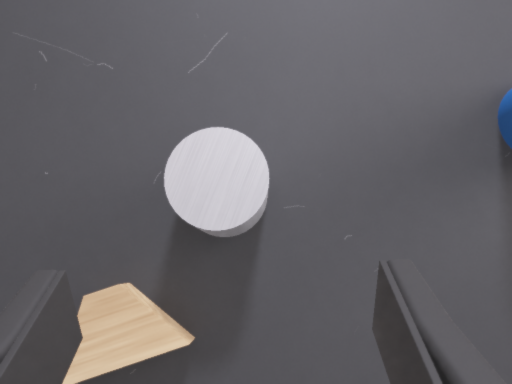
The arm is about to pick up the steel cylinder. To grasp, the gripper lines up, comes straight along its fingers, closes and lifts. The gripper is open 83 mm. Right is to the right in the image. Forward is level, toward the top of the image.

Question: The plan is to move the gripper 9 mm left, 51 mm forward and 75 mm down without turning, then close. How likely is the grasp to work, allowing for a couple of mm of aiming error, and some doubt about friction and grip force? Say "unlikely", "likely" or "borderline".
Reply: likely

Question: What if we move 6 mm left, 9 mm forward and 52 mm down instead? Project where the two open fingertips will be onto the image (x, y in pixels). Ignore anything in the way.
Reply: (114, 269) and (326, 263)

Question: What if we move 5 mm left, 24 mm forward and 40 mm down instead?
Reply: (108, 228) and (331, 221)
